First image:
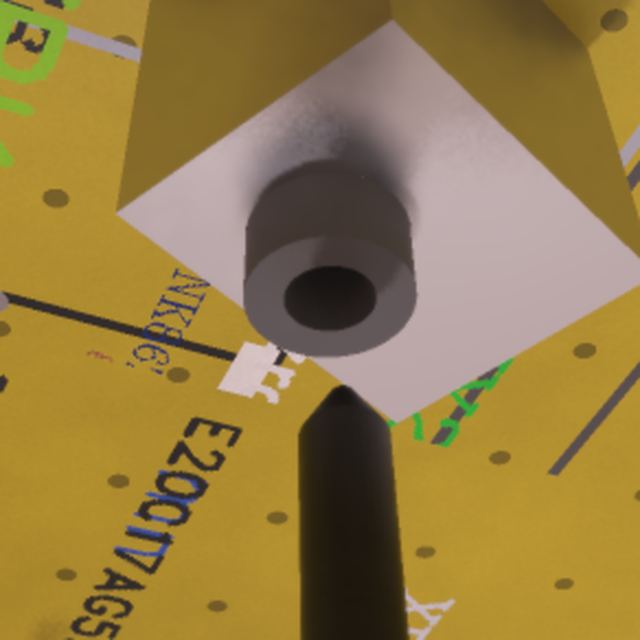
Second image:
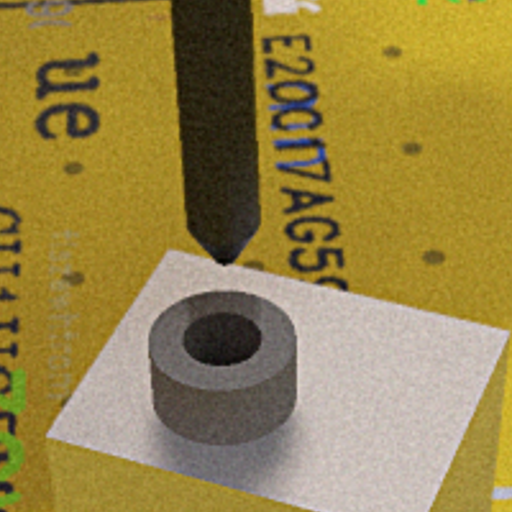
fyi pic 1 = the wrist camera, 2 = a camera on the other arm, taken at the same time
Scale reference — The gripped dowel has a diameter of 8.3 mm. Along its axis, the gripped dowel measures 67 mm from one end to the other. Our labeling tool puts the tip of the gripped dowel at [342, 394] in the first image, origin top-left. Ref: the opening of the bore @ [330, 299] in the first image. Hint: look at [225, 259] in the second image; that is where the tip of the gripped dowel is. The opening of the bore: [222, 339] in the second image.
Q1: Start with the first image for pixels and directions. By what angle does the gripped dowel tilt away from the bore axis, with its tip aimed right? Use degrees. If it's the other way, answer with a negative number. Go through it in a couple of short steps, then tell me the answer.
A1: Tip at [342, 394]
20 mm back along its center line: [352, 591]
If it were straight, that would be at [349, 600]
The difference has a component of 3.4 px right
At about 12.65 px/mm, that's 3.4 / 12.65 = 0.3 mm
Its tail end leans asin(0.3 / 20) = 1° that way, so its tip points left
Answer: -1

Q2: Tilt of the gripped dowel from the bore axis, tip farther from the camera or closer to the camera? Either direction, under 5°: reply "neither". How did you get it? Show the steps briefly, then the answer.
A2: If it were straight, the gripped dowel would be seen about 51° from end-on
It's seen about 48° from end-on
Its tail end leans 51 - 48 = 3° closer to the camera, so its tip points farther from the camera
Answer: neither
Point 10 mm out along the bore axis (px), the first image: [332, 380]
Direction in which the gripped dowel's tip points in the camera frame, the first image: [-0.06, -0.51, 0.86]
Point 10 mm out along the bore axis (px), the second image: [219, 272]
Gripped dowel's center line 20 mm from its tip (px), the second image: [216, 103]
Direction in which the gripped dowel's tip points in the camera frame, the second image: [0.05, 0.72, 0.69]
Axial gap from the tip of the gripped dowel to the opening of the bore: 11.6 mm
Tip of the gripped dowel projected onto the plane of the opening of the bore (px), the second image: [228, 336]
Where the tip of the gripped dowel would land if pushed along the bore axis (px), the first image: [338, 298]
